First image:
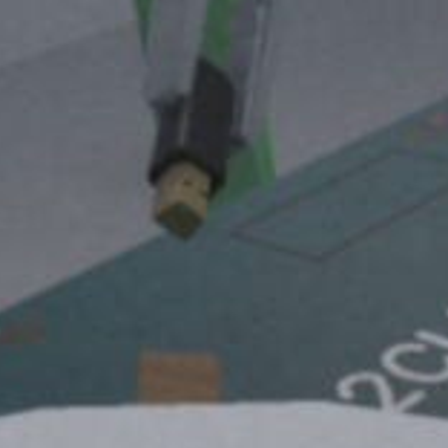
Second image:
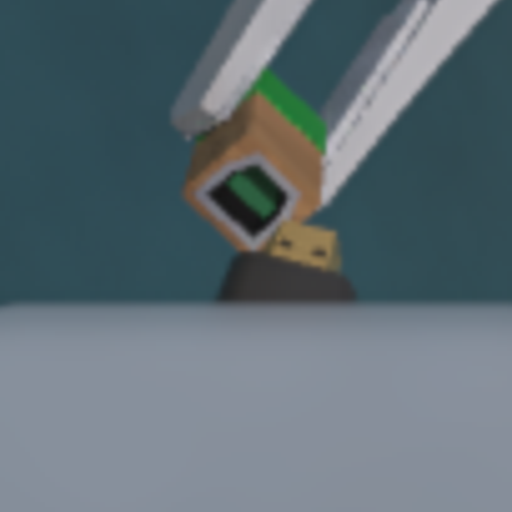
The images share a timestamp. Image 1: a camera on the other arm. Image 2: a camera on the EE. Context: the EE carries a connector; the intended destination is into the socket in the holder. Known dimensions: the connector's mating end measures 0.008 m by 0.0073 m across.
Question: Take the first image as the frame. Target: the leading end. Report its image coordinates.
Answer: (179, 220)
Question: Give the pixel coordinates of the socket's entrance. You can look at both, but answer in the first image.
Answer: (175, 377)
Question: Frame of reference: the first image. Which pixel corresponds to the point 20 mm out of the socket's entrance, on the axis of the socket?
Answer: (177, 290)
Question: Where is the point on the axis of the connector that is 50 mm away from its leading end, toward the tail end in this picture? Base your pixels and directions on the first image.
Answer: (202, 78)
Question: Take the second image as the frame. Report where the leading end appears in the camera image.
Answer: (302, 255)
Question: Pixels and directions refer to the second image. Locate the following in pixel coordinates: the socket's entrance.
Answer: (251, 198)
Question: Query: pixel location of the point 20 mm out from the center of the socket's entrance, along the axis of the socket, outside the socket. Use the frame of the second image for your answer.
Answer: (237, 277)
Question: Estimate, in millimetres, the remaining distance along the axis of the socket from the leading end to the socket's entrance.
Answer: 27.4 mm
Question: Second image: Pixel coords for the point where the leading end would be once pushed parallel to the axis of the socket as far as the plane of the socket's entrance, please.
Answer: (313, 148)
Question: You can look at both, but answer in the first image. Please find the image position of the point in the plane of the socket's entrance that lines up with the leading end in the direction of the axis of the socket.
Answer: (176, 334)
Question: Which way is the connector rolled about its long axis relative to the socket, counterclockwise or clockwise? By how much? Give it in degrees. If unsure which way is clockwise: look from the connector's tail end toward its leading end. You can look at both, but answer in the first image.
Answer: Counterclockwise, 34°
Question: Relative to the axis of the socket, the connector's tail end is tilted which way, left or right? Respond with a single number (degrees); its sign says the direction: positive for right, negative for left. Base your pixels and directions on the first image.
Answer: 5
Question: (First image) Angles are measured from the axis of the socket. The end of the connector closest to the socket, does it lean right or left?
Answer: It leans left.
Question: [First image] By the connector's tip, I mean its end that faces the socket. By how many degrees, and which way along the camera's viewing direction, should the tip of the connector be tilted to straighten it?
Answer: 2° away from the camera
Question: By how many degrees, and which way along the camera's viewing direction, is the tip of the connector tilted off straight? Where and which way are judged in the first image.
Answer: 2° toward the camera
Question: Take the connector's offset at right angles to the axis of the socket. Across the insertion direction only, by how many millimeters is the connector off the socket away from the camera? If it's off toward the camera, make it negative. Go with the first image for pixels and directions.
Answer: -10.2 mm
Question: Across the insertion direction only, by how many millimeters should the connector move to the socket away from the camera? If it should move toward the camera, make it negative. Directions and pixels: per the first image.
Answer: +10.2 mm
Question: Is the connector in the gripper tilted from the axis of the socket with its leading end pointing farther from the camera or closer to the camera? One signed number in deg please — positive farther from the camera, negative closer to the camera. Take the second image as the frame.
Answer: 1
